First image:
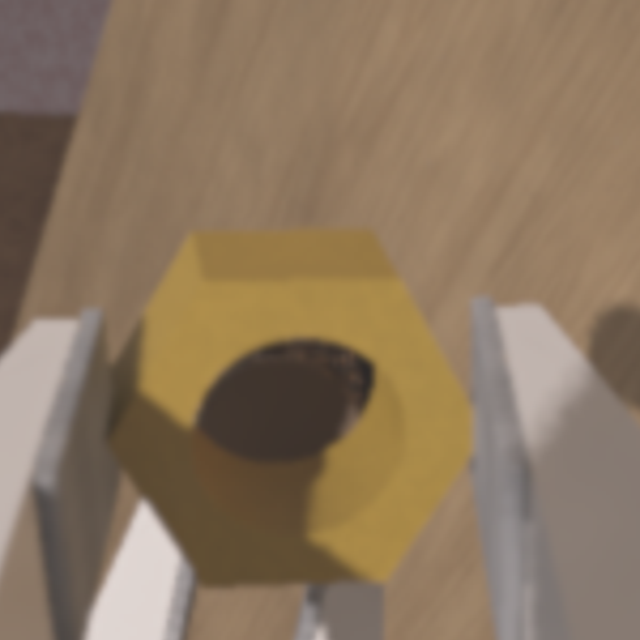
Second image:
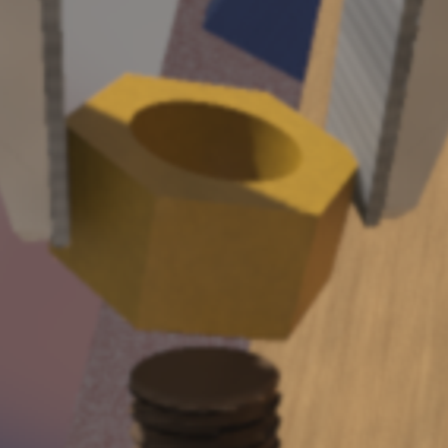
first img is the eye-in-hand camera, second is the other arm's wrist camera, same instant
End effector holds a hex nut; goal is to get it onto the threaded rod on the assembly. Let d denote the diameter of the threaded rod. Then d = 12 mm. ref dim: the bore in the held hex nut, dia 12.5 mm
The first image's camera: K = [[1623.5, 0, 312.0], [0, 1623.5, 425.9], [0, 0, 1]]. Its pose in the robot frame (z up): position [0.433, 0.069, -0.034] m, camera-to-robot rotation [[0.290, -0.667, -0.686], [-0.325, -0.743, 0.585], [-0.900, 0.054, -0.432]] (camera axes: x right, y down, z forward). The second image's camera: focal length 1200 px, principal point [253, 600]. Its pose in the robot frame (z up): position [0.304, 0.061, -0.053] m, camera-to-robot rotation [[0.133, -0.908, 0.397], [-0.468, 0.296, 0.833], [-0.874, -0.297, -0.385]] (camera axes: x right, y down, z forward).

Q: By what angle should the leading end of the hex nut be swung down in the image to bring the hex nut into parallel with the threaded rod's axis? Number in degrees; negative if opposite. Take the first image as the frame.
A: 14
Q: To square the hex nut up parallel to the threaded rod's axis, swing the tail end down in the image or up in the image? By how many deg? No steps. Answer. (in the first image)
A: 14° up
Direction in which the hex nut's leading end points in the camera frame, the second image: [-0.20, 0.71, 0.68]
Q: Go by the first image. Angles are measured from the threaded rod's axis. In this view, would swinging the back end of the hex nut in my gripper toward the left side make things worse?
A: No
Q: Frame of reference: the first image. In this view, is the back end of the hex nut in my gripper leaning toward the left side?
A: No
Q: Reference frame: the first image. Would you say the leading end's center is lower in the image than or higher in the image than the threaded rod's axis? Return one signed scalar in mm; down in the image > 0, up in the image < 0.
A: -5.3
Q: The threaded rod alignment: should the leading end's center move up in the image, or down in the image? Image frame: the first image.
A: Down
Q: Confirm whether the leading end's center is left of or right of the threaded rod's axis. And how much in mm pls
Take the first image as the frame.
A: 0.2 mm right
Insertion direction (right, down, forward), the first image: [0.02, -0.16, 0.99]
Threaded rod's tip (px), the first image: [280, 439]
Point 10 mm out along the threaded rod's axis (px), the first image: [274, 466]
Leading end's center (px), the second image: [193, 268]
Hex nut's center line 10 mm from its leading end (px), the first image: [298, 437]
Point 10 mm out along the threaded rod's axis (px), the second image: [202, 236]
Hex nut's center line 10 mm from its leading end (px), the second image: [216, 142]
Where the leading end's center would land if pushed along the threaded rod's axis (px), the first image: [282, 362]
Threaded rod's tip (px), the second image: [204, 370]
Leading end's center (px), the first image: [279, 374]
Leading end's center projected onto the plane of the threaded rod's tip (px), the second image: [194, 346]
